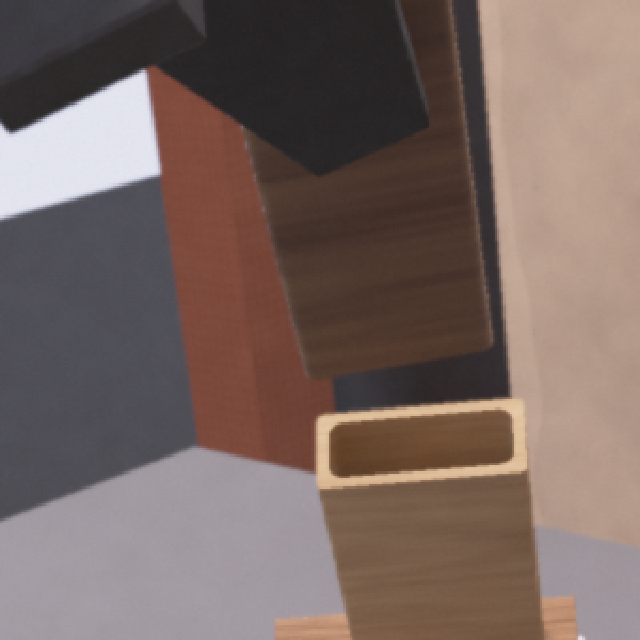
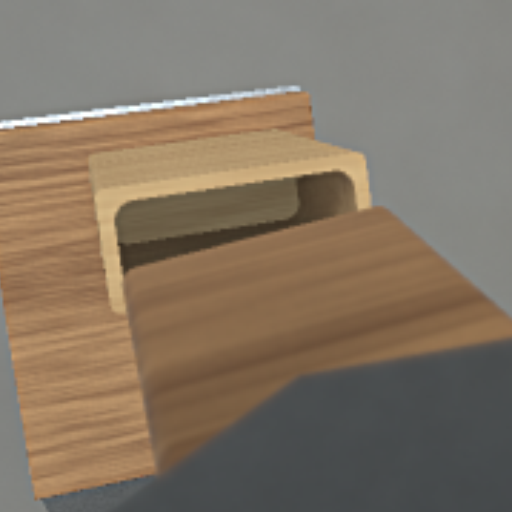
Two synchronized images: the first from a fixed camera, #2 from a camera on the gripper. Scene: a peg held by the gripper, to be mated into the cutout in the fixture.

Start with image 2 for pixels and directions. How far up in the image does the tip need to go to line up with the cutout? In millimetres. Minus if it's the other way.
1.8
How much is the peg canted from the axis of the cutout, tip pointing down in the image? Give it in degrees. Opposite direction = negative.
-7.0
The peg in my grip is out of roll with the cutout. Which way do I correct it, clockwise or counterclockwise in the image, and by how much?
Clockwise, by 5.5°.
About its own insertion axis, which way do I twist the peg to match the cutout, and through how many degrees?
Clockwise, through 5.5 degrees.
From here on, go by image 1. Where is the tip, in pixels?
(395, 338)
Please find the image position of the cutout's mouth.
(420, 443)
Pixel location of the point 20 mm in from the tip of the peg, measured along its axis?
(380, 256)
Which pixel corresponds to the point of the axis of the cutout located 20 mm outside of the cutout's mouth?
(407, 359)
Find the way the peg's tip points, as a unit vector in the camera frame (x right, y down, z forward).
[0.15, 0.46, 0.87]
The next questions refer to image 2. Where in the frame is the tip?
(268, 282)
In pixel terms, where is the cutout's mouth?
(241, 231)
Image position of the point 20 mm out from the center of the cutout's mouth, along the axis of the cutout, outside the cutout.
(267, 254)
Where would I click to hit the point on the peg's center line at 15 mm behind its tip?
(296, 329)
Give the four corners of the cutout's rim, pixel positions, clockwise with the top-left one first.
(111, 203), (352, 167), (363, 256), (125, 297)
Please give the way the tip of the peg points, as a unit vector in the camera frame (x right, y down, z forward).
[-0.31, -0.20, 0.93]
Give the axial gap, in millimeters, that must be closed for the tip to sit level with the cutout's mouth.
26.9 mm
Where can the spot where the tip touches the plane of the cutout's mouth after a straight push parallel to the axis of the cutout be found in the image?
(234, 245)
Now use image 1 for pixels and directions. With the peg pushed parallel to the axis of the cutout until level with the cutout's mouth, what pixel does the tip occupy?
(413, 451)
